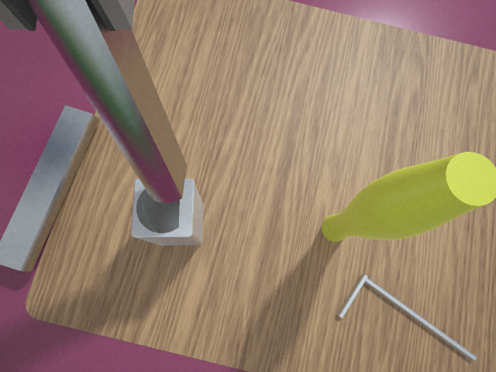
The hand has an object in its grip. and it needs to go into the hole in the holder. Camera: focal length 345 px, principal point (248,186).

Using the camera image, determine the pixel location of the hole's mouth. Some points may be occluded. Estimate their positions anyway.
(163,206)

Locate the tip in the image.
(170,181)

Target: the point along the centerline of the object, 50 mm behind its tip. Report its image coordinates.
(124,90)

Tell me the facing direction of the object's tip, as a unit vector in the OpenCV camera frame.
[0.10, 0.55, 0.83]

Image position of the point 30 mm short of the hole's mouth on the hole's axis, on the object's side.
(148,193)

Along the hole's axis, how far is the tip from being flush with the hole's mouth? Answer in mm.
Can't tell exactly when looking along the axis: roughly 11 to 28 mm. A look from the side would settle it.

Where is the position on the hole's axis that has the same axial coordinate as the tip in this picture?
(157,201)

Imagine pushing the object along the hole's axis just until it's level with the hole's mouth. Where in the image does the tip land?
(175,188)

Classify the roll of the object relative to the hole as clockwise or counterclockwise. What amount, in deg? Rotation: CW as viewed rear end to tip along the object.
Clockwise, 0.6°

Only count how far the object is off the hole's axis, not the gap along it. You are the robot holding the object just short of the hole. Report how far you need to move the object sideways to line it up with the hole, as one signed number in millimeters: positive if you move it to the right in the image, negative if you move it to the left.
-5.4 mm

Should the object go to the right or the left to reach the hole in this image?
The left

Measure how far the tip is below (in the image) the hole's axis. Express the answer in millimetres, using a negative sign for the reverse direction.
-8.6

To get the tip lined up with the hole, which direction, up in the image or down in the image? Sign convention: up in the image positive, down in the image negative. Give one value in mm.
-8.6

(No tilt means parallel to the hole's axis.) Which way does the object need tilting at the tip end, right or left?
Left

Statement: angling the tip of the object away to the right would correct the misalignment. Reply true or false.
false

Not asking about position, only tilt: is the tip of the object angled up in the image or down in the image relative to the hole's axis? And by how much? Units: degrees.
Down, 20.7°
